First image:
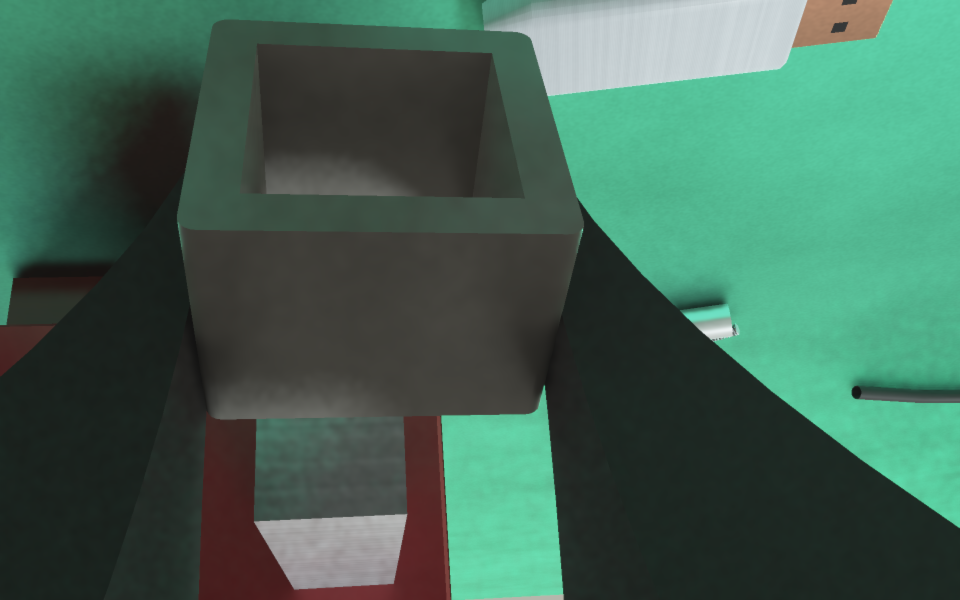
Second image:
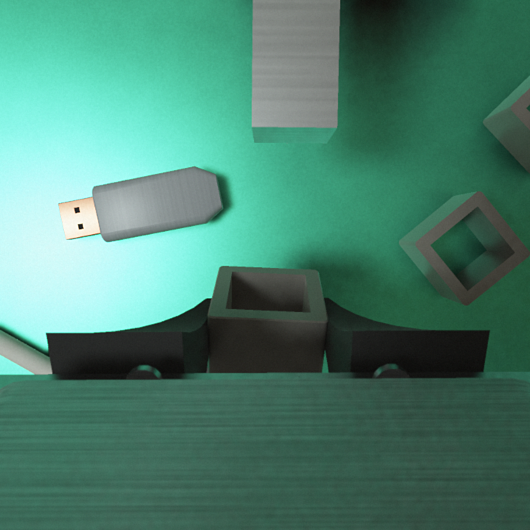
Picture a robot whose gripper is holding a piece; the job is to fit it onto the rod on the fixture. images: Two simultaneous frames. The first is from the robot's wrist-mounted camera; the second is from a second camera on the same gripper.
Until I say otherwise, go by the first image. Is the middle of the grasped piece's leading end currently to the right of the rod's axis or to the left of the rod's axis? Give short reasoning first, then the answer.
Leading end at [372, 300], rod at [330, 443]
Gap along the axis ≈ 33.6 mm
Pushed straight on, it lands at [371, 418]
Its miss has a component of 42.1 px right
Scale that way ≈ 8.8 px/mm
Offset = 42.1 / 8.8 = 4.8 mm
=> right
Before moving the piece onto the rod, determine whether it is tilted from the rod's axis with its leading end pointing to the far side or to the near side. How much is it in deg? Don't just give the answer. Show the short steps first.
Leading end at [372, 300]
10 mm back along its center line: [376, 206]
If it were straight, that would be at [373, 244]
The difference has a component of 42.4 px to the far side
At about 11.95 px/mm, that's 42.4 / 11.95 = 3.5 mm
Its back end leans asin(3.5 / 10) = 20° that way, so its leading end points to the near side
=> near side, 20°
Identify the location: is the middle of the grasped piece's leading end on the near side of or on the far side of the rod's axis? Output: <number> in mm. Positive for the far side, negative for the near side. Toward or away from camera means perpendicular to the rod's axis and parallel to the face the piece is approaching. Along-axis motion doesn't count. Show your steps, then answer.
The first image: leading end at [372, 300], rod at [330, 443]
The second image: leading end at [268, 290], rod at [292, 135]
Let g be the gap along the axis, d the offset away from the first image's camera, and s the offset to the right in the first image
s ≈ 4.8 mm
In the first image it looks 11.0 mm out along the axis: 0.26 g + 0.96 d - 0.08 s = 11.0
In the second image it looks 33.5 mm out along the axis: 0.98 g + 0.19 d = 33.5
Solving: g = 33.7 mm, d = 2.7 mm
=> 2.7
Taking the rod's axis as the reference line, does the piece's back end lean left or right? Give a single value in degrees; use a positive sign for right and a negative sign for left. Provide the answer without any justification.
3
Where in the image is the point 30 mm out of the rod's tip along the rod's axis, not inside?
[317, 349]
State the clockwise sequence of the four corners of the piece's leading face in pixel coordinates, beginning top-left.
[231, 203], [500, 207], [541, 416], [204, 422]
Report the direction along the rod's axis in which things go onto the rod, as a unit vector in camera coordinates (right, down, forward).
[-0.10, 0.41, 0.91]
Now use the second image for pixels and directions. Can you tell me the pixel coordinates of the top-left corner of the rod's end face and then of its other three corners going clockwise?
[251, 126], [337, 127], [326, 143], [254, 142]
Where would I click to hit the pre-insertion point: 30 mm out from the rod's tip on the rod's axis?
[290, 276]
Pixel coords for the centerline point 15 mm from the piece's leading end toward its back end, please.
[265, 346]
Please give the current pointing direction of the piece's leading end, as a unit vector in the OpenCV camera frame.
[0.04, -0.91, -0.42]
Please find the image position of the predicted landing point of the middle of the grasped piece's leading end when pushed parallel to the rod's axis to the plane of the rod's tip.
[270, 138]
